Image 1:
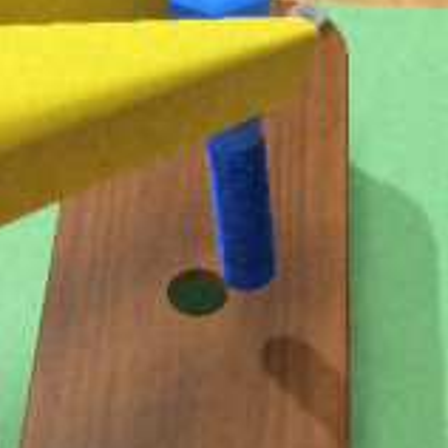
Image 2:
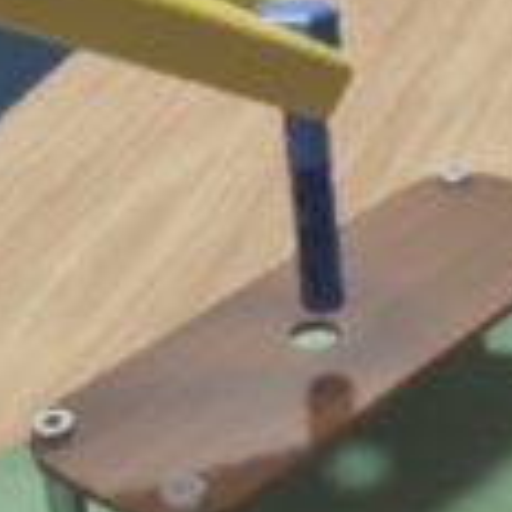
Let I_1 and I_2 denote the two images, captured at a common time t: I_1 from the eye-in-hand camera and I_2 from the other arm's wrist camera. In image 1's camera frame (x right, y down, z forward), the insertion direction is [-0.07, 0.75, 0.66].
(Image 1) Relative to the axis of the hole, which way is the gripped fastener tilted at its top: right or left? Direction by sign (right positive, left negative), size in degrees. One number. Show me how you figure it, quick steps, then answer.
Tip at [249, 273]
30 mm back along its center line: [227, 55]
If it were straight, that would be at [256, 72]
The difference has a component of 29.4 px left
At about 10.35 px/mm, that's 29.4 / 10.35 = 2.8 mm
Its top leans asin(2.8 / 30) = 5° that way, so its tip points right
Answer: -5
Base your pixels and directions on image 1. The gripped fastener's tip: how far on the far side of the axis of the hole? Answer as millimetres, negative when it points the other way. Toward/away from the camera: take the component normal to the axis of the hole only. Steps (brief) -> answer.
Image 1: tip at [249, 273], hole at [197, 292]
Image 2: tip at [323, 305], hole at [314, 333]
Let g be the gap along the axis, d the offset away from image 1's camera, and s the offset to the right in image 1
s ≈ 5.6 mm
In image 1 it looks 2.0 mm out along the axis: 0.63 g + 0.78 d - 0.02 s = 2.0
In image 2 it looks 1.5 mm across the axis (right is positive): 0.67 d + 0.74 s = 1.5
Solving: g = 8.2 mm, d = -3.9 mm
Answer: -3.9
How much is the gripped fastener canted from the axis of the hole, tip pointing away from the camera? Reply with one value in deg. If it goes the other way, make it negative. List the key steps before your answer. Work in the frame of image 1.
If it were straight, the gripped fastener would be seen about 39° from end-on
It's seen about 44° from end-on
Its top leans 44 - 39 = 5° away from the camera, so its tip points toward the camera
Answer: -5
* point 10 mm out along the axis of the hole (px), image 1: [198, 233]
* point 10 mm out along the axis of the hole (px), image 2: [308, 269]
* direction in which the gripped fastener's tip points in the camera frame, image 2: [0.08, 0.91, 0.41]
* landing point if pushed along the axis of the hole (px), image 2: [327, 358]
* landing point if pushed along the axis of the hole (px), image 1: [247, 320]
